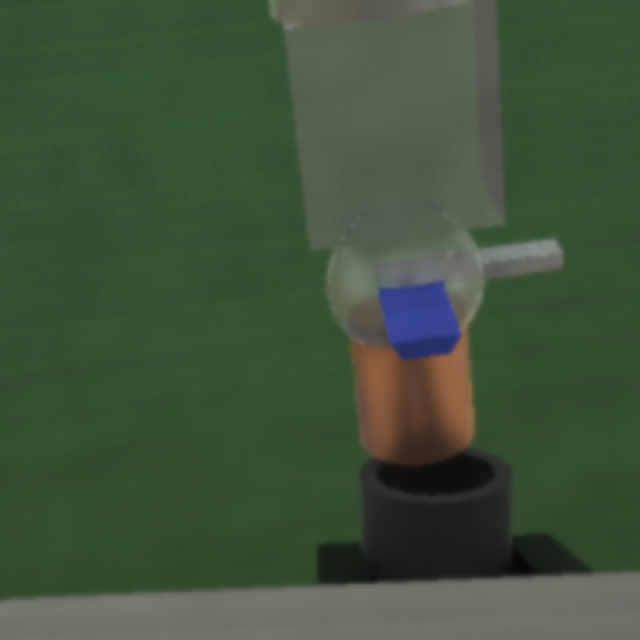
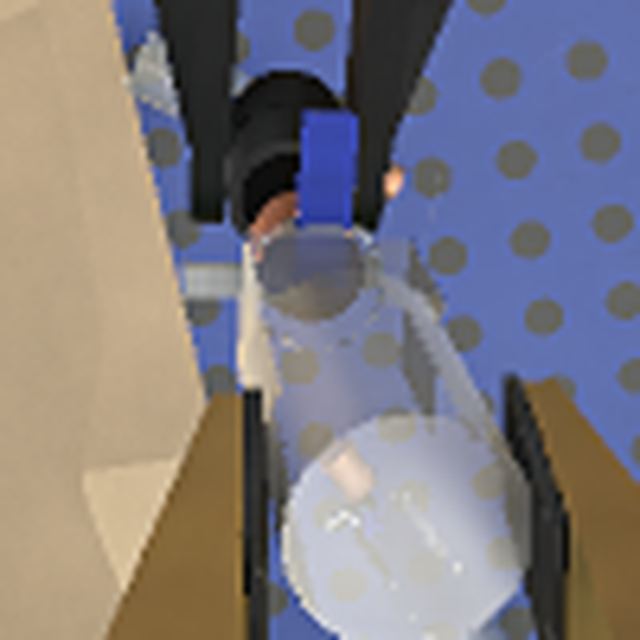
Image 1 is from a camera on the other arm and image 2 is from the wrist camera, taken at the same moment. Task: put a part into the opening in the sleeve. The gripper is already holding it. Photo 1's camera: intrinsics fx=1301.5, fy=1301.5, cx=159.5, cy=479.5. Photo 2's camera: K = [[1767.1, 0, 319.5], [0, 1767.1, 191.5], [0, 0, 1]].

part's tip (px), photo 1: (417, 439)
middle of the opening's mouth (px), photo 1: (434, 472)
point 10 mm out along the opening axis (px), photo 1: (433, 358)
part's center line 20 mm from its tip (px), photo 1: (399, 214)
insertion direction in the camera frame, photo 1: [0.09, 0.92, 0.37]
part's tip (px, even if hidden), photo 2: (299, 236)
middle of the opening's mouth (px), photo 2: (290, 200)
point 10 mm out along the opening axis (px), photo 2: (292, 240)
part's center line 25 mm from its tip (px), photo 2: (330, 319)
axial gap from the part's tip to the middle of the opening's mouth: 1.9 mm
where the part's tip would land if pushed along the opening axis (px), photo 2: (299, 229)
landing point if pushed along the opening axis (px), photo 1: (417, 460)
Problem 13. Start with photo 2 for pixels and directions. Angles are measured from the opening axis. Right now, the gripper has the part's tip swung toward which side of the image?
Left
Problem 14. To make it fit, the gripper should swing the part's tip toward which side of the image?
Right
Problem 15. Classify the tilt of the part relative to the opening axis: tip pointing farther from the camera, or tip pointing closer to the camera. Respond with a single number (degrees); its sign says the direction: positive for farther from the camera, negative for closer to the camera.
7
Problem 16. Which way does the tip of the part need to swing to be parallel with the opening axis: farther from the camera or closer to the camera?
closer
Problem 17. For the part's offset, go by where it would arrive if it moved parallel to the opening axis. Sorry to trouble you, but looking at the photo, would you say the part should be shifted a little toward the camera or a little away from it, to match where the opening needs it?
toward
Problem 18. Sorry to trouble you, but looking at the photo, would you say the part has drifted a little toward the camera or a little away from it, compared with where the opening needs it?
away
